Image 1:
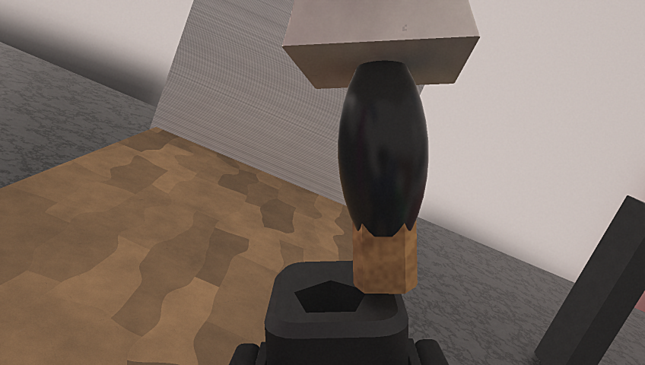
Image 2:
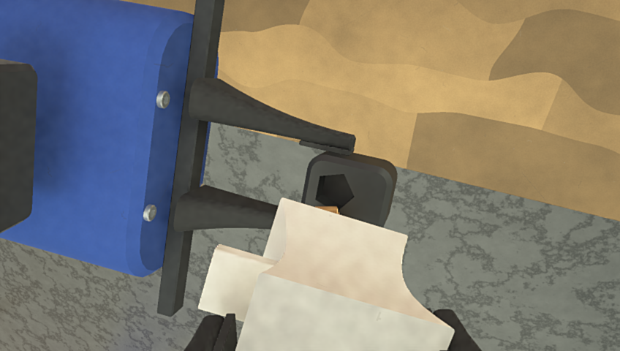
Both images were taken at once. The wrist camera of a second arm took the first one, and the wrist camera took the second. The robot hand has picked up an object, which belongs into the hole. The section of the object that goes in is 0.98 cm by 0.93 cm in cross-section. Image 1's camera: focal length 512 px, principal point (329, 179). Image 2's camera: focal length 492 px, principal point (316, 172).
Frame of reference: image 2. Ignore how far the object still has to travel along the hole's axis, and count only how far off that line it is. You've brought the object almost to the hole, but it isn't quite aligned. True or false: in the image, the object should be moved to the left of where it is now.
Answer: False
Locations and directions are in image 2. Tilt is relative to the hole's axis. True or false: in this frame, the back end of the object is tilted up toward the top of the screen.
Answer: False
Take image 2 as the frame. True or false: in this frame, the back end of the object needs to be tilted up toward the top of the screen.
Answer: True
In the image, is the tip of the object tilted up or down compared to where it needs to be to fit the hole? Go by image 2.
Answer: up
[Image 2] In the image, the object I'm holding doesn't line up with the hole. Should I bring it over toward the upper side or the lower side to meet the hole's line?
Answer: upper
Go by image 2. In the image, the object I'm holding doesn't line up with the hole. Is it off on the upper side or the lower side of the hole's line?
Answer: lower
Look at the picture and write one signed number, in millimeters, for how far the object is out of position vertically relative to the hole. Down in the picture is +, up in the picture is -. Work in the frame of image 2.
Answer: +8 mm
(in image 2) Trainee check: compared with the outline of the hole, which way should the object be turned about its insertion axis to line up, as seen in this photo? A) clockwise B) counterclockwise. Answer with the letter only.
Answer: B
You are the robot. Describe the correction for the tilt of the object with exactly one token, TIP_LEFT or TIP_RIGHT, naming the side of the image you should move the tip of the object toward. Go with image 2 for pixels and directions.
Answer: TIP_RIGHT
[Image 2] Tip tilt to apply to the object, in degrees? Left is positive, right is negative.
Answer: -14.0°
